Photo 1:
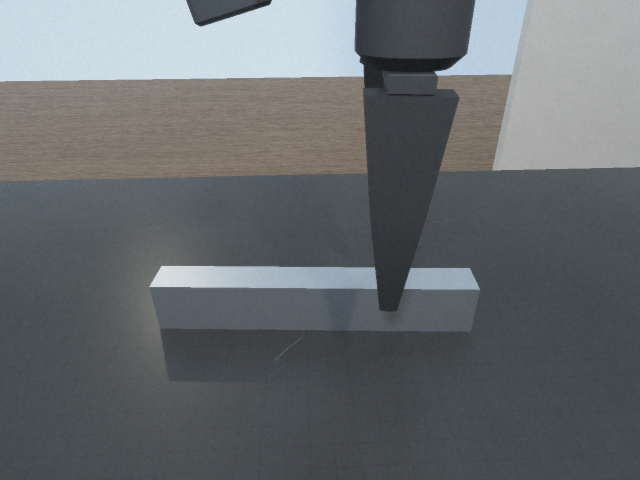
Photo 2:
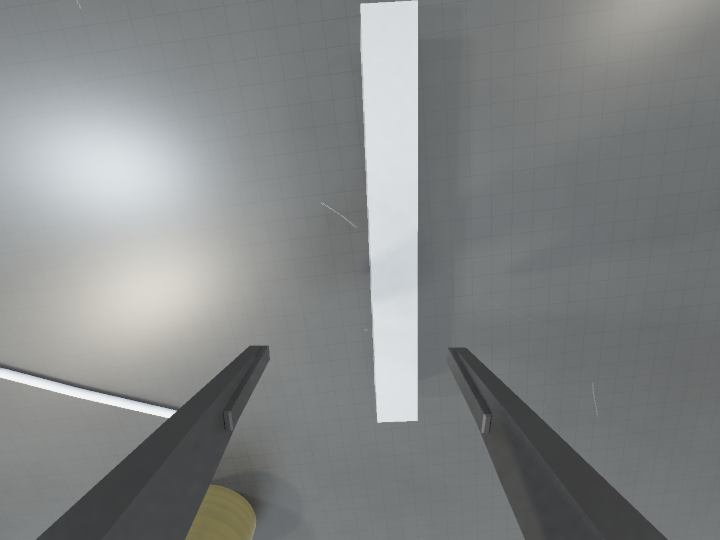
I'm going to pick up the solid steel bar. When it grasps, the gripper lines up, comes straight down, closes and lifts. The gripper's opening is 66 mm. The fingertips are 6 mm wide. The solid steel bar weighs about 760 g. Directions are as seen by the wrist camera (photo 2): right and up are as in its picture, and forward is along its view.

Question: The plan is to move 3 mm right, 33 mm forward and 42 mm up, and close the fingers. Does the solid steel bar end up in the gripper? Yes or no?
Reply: Yes

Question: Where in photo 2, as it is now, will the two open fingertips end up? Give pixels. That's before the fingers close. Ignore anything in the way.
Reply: (296, 246) and (433, 247)

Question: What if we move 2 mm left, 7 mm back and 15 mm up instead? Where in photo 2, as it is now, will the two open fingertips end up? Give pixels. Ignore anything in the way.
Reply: (258, 314) and (447, 317)

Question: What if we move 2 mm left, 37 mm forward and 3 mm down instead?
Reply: (287, 338) and (420, 339)
